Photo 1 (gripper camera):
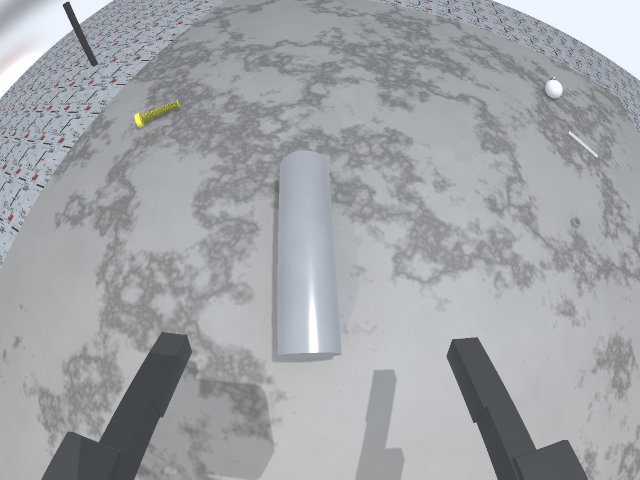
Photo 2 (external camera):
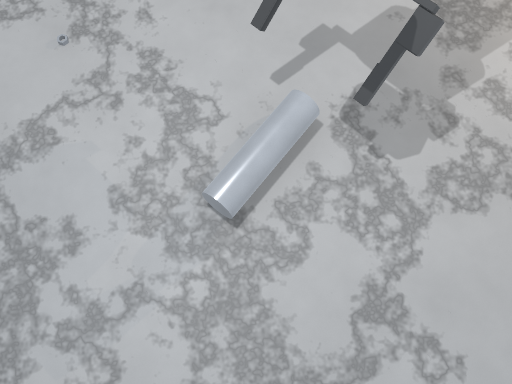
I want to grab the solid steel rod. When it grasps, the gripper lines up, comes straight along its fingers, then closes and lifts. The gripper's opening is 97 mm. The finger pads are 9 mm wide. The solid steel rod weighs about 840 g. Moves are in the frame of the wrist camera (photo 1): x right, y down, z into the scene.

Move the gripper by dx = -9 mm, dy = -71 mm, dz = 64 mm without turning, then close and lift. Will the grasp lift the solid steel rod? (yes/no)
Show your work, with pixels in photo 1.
Open fingertips: [219, 182] and [390, 184]
Their height above the table: 45 mm
Way in: clear.
Between the pads: nothing. They close 11 mm to the side of it.
Answer: no
